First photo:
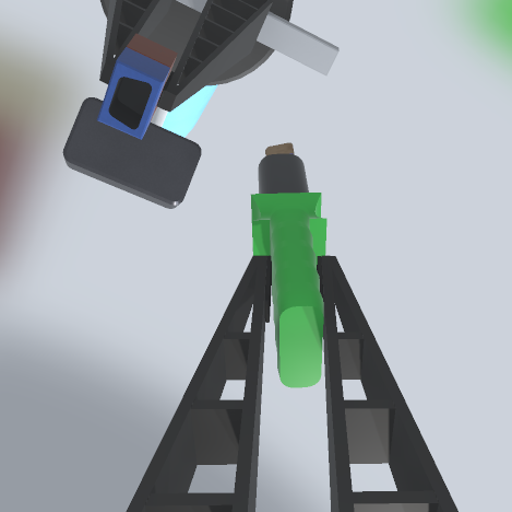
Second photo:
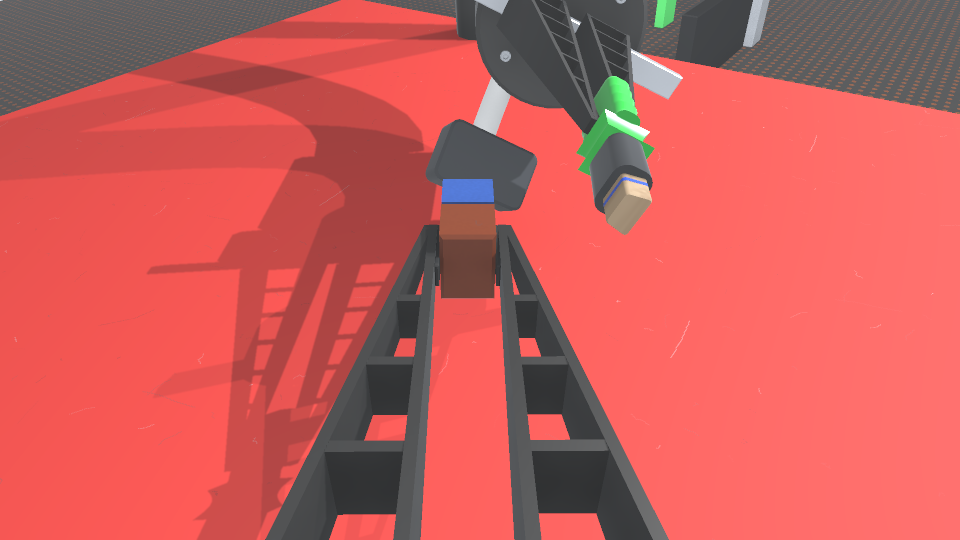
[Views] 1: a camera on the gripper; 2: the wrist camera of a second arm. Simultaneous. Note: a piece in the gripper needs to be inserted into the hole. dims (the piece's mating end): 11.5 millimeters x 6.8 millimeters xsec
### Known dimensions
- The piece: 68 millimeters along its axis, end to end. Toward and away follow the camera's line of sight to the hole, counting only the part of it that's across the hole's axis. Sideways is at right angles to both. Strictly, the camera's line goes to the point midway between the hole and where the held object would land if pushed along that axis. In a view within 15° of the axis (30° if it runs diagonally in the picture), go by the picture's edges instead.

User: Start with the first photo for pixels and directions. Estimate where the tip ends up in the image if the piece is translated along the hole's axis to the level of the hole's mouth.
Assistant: (279, 161)

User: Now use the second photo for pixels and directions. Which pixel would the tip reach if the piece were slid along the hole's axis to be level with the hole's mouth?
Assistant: (628, 216)

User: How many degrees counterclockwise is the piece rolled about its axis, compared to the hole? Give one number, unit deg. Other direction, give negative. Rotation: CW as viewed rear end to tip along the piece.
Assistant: 25

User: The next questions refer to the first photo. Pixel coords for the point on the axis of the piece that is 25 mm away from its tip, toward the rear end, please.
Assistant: (285, 215)

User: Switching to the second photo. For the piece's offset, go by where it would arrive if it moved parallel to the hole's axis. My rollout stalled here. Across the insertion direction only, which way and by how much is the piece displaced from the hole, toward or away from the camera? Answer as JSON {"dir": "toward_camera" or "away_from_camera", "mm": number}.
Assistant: {"dir": "away_from_camera", "mm": 11}

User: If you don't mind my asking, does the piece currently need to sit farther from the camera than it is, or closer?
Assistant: closer

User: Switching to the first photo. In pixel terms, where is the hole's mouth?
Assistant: (129, 101)

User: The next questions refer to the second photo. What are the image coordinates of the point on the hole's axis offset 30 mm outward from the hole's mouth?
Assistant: (467, 152)

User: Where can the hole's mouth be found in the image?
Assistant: (467, 208)

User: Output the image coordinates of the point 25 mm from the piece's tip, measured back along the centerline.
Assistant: (617, 165)

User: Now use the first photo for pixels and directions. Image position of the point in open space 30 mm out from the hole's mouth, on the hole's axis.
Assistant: (99, 153)

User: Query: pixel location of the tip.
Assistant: (279, 163)

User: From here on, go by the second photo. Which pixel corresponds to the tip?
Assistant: (627, 213)

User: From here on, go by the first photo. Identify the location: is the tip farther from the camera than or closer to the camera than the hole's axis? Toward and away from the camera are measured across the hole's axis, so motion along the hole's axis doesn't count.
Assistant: Farther

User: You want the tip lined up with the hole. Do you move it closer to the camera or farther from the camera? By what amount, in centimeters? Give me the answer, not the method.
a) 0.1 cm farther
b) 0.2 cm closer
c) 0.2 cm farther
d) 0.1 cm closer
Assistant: b

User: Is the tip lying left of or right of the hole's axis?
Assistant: Right
